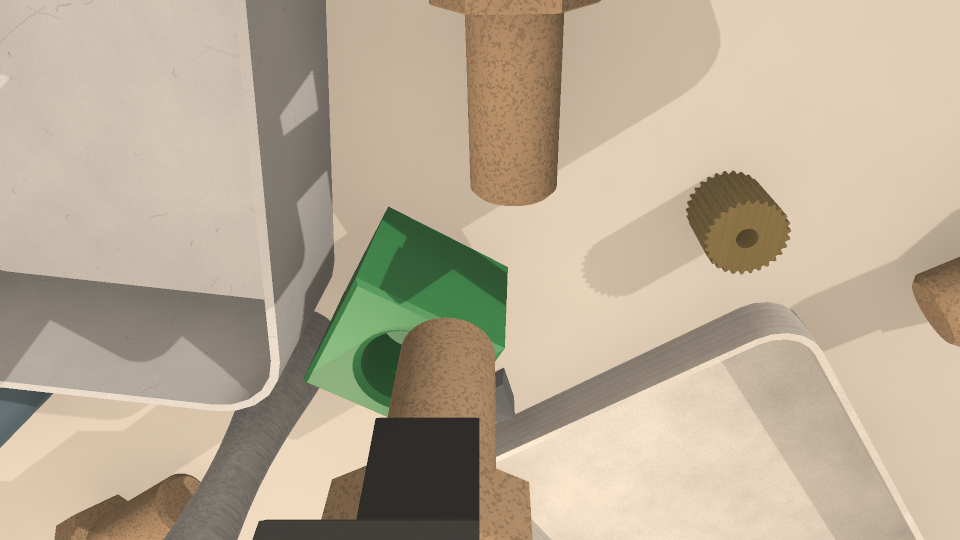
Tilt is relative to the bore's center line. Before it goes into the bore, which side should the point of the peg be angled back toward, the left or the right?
It should be angled back toward the right.

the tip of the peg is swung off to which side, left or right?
left

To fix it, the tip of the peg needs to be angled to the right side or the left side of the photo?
It needs to be angled to the right side.

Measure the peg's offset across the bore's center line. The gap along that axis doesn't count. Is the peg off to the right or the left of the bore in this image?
The right

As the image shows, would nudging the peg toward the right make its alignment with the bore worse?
Yes

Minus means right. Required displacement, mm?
11 mm

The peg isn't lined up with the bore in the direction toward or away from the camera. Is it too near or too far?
Too near

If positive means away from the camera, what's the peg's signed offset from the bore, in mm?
-17 mm
